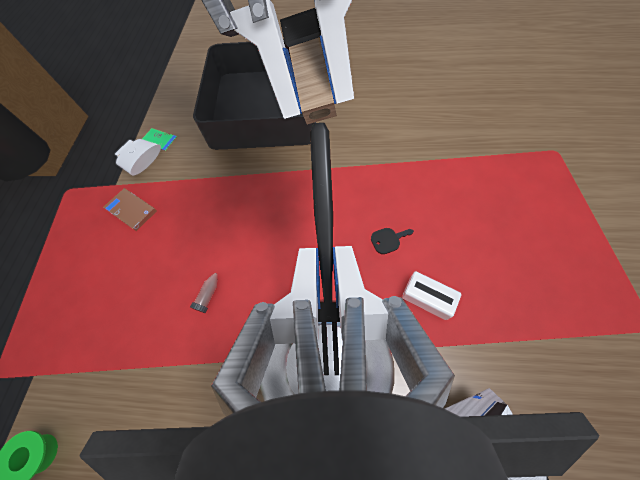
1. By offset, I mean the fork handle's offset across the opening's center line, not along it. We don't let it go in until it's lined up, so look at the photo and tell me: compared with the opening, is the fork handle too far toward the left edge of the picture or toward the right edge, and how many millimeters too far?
Toward the left edge, 1 mm

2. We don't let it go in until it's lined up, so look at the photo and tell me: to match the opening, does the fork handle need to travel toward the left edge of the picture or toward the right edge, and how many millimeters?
Toward the right edge, 1 mm

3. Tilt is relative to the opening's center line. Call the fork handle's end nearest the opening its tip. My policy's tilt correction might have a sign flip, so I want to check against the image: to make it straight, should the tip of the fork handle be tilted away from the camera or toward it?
The tip should be tilted away from the camera.

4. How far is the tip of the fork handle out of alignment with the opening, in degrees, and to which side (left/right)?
9 degrees, right

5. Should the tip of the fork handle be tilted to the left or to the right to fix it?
The tip should be tilted to the left.

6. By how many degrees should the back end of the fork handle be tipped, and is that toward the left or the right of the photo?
9°, toward the right.
